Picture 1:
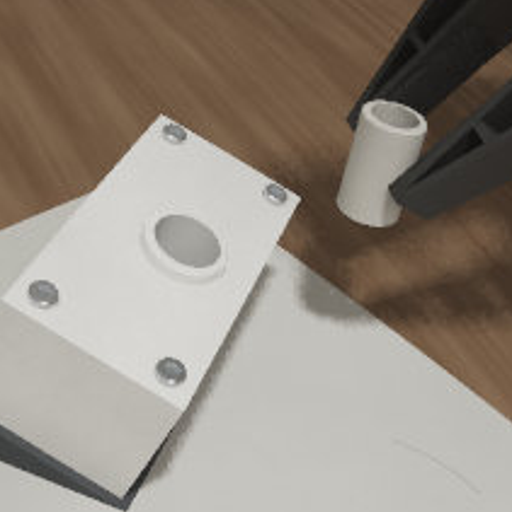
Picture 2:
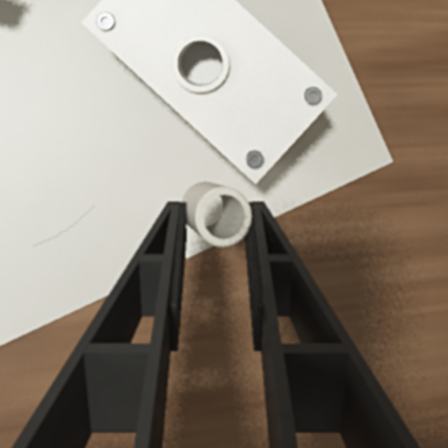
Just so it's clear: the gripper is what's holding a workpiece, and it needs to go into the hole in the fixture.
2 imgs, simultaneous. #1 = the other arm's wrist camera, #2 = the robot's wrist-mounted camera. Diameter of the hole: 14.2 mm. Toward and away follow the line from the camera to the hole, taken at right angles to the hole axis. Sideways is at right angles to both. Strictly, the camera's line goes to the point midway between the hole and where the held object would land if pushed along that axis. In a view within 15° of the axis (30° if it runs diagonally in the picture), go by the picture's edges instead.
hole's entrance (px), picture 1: [187, 240]
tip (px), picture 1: [367, 207]
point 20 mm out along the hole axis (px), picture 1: [228, 169]
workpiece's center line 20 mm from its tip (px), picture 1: [391, 128]
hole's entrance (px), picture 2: [200, 63]
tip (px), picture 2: [204, 206]
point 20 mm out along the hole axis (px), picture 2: [197, 63]
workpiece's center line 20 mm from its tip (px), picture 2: [221, 215]
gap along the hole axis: 10.4 mm
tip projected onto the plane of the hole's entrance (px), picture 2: [205, 197]
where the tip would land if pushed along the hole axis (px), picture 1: [344, 239]

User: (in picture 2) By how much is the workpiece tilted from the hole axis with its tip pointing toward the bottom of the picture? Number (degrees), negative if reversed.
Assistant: 10

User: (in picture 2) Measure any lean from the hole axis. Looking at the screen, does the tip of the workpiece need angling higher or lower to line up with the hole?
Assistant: Higher

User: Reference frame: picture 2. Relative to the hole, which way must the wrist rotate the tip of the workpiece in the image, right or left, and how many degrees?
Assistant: Right, 13 degrees

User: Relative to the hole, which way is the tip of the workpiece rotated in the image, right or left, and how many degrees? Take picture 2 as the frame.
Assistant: Left, 13 degrees

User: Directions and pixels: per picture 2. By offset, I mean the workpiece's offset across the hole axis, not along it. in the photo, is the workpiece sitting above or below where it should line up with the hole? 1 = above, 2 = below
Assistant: 2

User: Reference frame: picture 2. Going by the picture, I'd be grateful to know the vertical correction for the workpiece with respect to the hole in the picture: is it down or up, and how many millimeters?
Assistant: Up, 40.5 mm

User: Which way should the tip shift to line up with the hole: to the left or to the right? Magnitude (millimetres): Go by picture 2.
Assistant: left, 1.7 mm

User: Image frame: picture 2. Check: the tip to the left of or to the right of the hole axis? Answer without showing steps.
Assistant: right
